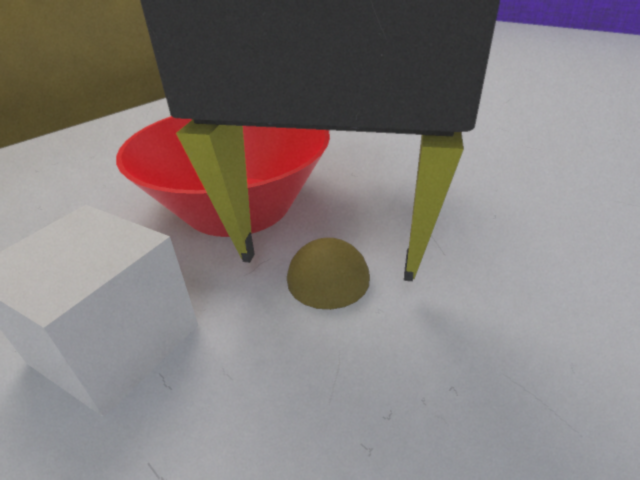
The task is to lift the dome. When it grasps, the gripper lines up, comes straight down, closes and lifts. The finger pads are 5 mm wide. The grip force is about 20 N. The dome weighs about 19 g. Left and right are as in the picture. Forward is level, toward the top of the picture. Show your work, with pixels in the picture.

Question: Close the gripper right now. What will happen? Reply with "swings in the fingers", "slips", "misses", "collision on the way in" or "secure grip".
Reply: Open fingertips: (252, 258) and (403, 276)
Their height above the table: 16 mm
Way in: clear.
The fingers overlap it by 9 mm from their tips.
They meet a corner or a slope.
That's too steep for friction to hold.
Answer: slips
